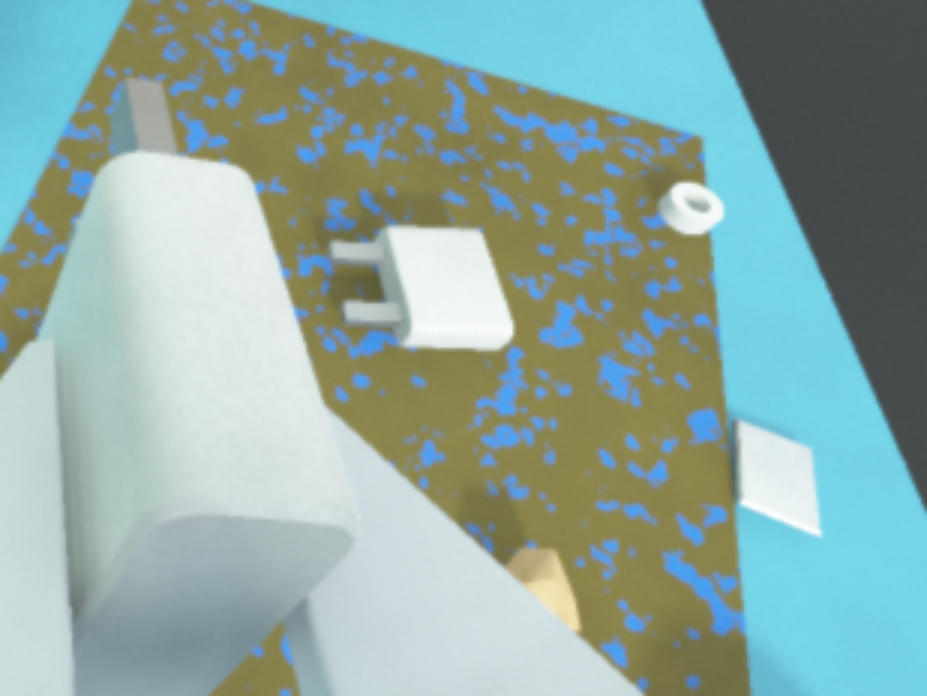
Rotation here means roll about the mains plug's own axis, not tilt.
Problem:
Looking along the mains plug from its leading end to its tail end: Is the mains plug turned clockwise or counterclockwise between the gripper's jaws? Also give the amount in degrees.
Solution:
12° counterclockwise
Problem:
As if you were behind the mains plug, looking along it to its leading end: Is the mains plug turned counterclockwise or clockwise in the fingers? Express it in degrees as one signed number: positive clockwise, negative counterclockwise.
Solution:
12
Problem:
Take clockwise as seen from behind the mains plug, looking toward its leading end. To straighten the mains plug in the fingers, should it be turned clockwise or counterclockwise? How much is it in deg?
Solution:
12° counterclockwise
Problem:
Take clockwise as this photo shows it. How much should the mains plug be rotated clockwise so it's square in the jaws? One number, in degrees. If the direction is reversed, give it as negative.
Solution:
-12
